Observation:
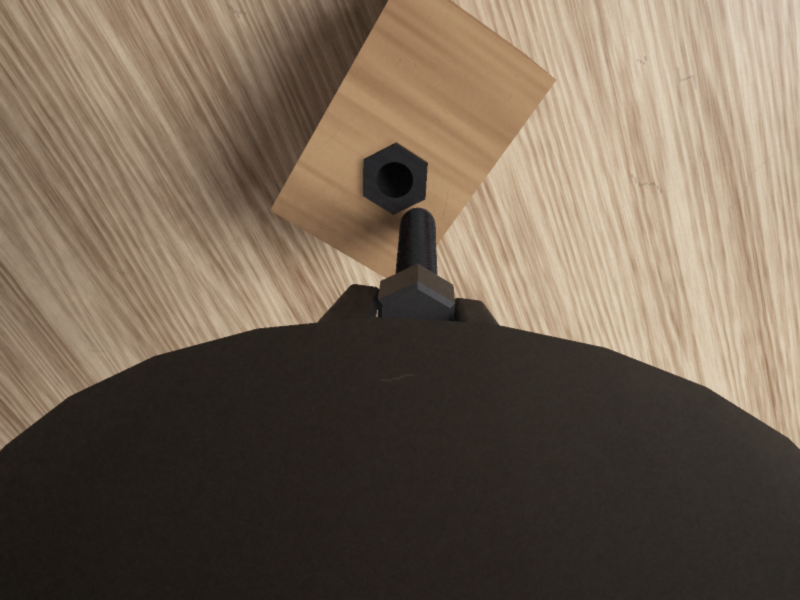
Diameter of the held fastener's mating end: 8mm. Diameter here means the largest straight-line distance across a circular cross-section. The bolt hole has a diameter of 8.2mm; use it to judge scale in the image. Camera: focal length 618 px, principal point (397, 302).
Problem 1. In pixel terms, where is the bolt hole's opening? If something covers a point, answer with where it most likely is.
(394, 180)
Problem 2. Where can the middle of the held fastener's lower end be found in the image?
(417, 223)
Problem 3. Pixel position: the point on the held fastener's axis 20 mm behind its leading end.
(416, 262)
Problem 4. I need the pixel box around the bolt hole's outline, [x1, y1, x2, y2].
[376, 162, 413, 197]
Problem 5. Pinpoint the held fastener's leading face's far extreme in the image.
(416, 239)
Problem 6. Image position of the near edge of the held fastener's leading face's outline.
(419, 207)
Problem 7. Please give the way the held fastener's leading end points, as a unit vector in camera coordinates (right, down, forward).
[0.04, -0.49, 0.87]
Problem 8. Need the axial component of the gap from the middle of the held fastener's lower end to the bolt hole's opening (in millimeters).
4
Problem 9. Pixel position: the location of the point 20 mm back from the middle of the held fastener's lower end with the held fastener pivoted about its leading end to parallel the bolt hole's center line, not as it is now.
(416, 260)
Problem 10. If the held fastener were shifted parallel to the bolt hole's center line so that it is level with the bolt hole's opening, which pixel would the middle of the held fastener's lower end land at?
(418, 217)
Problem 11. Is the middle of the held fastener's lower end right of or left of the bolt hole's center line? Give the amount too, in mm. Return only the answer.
6 mm right
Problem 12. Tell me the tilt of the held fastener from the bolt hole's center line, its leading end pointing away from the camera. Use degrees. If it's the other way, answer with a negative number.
-1
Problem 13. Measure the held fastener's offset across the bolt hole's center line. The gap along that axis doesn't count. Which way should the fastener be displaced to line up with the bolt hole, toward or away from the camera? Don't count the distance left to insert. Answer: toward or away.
toward
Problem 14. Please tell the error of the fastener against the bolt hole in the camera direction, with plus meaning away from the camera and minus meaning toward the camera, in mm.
+8 mm
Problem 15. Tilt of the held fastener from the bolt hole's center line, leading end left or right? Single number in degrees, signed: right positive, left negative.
0
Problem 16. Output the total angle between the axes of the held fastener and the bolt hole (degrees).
1
